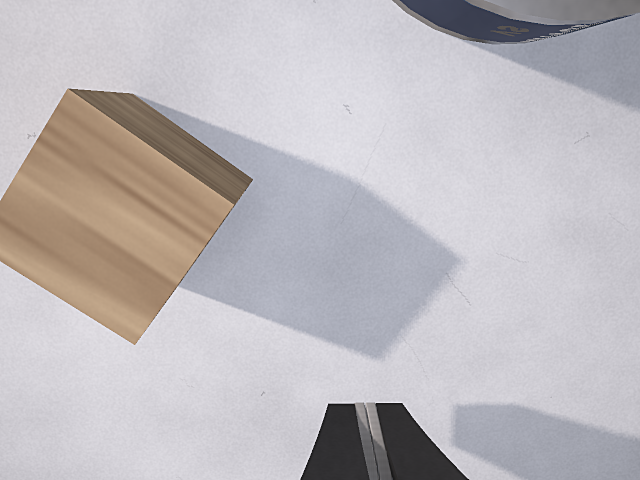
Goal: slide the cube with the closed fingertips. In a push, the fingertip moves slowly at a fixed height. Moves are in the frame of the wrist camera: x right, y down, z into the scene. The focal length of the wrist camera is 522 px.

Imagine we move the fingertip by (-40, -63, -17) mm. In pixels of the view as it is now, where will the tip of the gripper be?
(176, 145)

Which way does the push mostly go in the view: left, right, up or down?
up

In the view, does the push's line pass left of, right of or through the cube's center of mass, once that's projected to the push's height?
Right of it

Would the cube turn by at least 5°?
Yes.

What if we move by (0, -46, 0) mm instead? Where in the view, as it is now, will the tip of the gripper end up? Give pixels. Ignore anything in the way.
(364, 231)

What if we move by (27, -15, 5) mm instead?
(473, 356)

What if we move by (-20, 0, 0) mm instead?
(278, 426)
